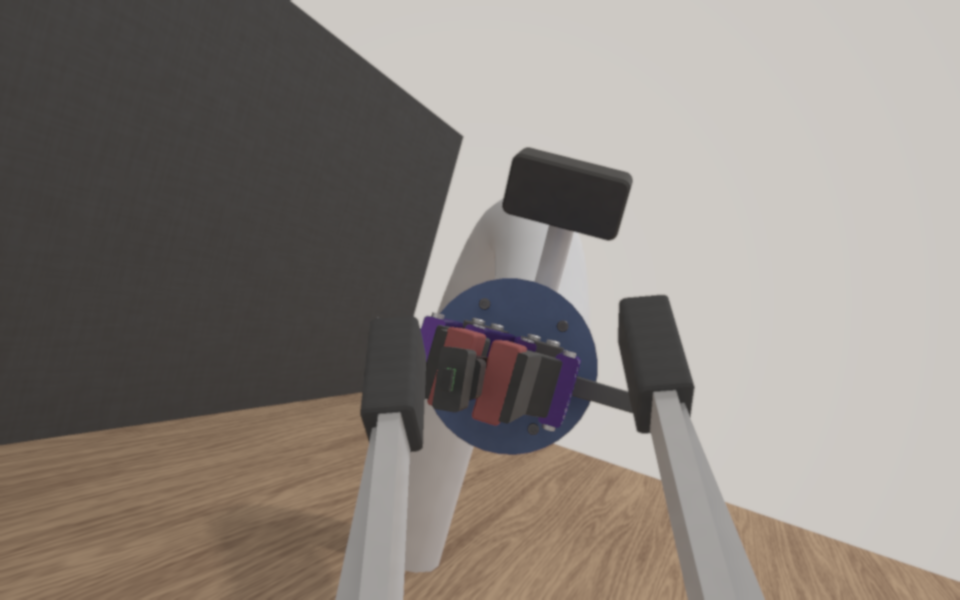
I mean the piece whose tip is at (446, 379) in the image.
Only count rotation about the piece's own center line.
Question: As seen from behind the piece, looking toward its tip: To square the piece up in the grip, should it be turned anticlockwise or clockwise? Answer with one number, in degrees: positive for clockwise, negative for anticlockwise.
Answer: -7
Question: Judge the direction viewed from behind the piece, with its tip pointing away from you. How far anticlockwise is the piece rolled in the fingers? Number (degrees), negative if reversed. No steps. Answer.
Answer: -7
